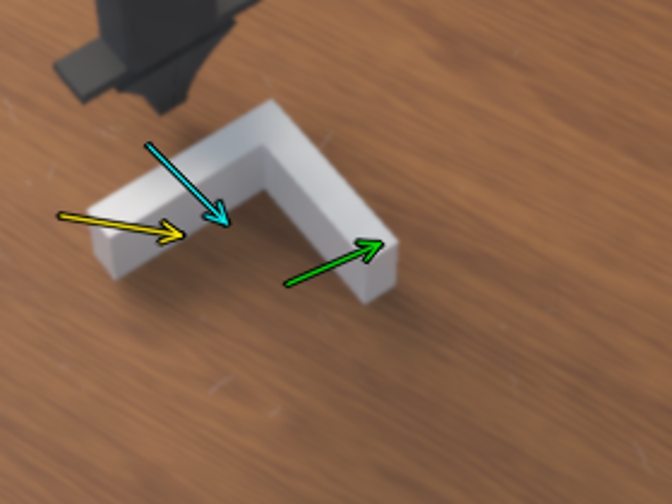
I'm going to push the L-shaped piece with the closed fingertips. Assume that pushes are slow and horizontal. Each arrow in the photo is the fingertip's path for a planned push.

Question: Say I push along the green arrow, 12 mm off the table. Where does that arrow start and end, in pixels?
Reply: From (286, 284) to (379, 243)

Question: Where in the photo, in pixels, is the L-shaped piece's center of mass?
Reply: (252, 200)

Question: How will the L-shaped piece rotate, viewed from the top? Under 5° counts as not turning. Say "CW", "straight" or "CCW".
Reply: CCW
